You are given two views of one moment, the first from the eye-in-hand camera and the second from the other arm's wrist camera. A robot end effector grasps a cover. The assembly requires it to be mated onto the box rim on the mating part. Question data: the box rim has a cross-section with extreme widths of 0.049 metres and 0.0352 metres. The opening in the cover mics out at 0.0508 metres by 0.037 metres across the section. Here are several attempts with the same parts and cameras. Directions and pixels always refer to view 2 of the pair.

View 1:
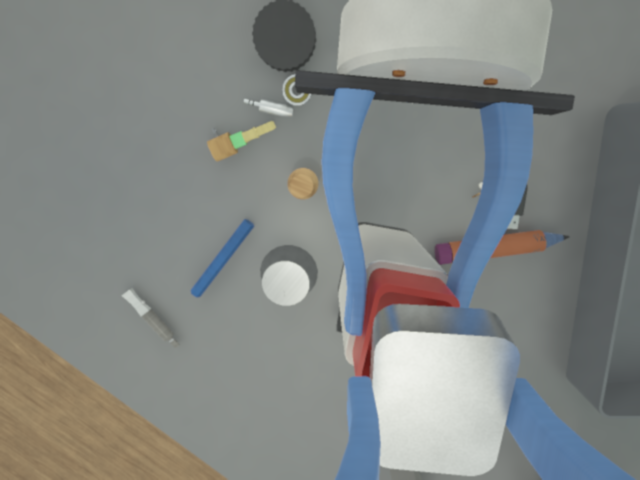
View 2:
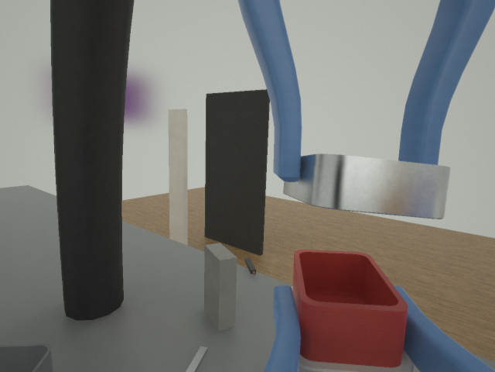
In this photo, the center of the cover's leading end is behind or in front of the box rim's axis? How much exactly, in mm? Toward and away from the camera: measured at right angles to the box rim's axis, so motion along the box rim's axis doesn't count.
6 mm in front
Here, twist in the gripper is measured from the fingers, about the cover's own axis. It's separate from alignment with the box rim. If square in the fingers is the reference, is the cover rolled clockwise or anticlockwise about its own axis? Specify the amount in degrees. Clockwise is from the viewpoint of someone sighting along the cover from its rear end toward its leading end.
0°
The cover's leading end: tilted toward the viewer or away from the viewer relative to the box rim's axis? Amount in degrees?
8° toward
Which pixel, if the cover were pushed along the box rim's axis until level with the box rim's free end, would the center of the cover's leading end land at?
[342, 280]
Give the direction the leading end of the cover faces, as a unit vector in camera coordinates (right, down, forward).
[-0.10, 0.99, 0.05]
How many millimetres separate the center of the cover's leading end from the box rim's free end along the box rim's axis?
30 mm

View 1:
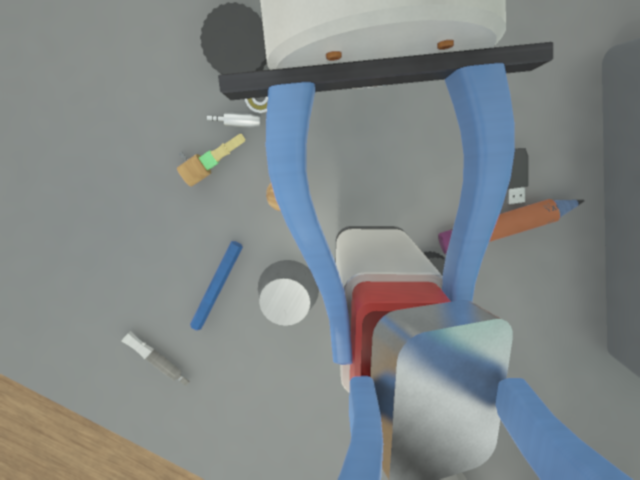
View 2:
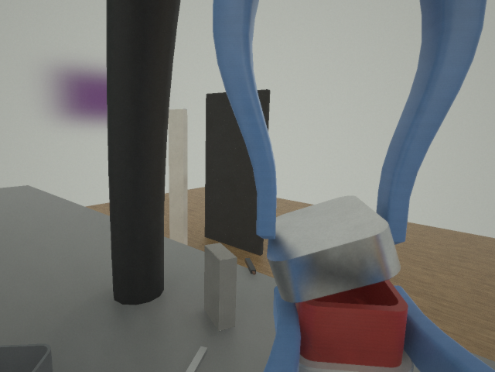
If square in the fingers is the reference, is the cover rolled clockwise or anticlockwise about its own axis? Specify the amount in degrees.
0°
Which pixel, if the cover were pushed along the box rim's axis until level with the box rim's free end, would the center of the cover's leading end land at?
[327, 273]
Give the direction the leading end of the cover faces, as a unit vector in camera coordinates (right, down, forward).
[0.33, 0.94, 0.13]
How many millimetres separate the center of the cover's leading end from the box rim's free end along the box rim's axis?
7 mm

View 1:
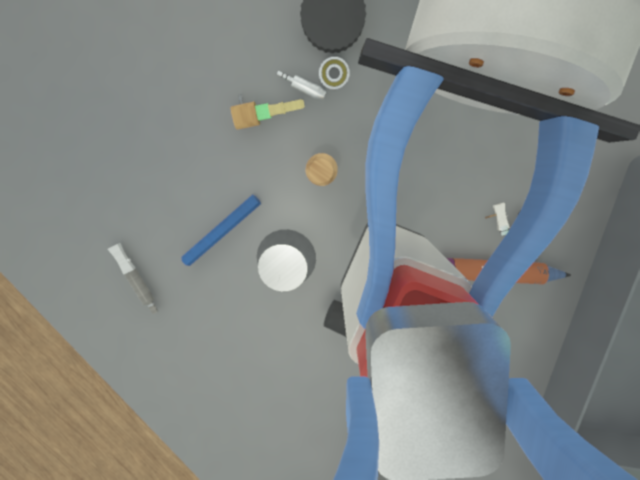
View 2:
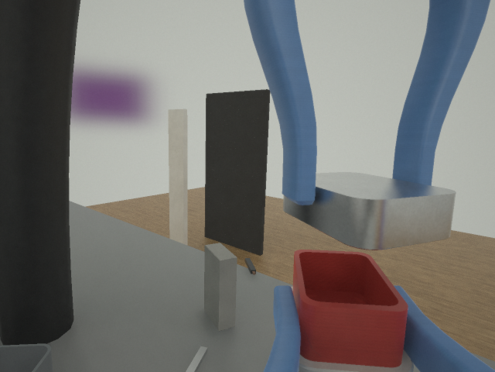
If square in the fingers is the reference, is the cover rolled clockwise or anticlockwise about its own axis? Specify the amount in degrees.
5° anticlockwise
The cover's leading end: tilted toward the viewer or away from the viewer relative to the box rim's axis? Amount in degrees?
0°
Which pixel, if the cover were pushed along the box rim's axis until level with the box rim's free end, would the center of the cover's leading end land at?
[350, 274]
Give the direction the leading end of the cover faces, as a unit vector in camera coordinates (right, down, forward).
[-0.01, 0.98, 0.17]
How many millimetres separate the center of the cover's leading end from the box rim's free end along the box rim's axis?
22 mm

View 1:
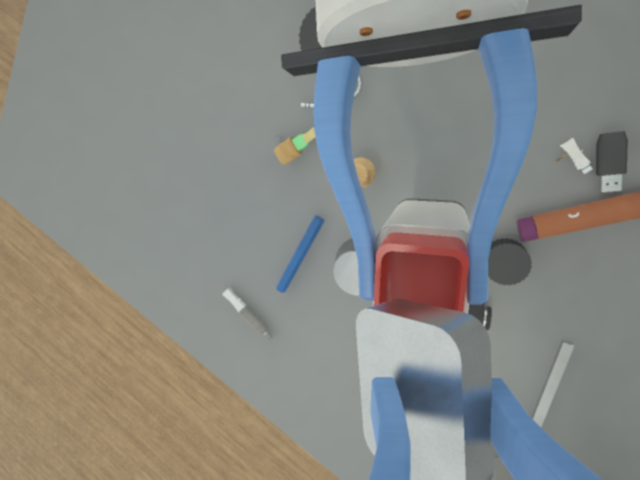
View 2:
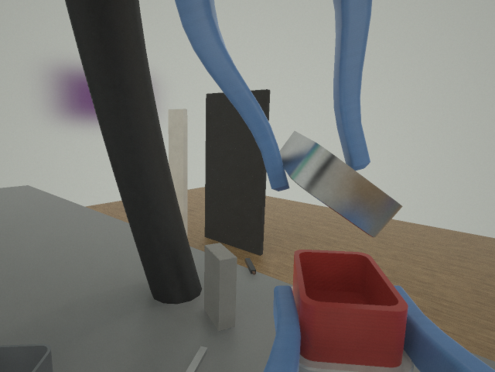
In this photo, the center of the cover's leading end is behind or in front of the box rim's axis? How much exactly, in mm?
12 mm behind
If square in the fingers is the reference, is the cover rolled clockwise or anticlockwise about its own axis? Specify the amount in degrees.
8° anticlockwise
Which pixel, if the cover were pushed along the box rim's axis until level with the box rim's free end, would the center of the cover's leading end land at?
[315, 258]
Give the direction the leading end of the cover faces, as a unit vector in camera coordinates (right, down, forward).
[-0.58, 0.79, 0.21]
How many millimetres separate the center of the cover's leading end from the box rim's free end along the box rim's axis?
31 mm
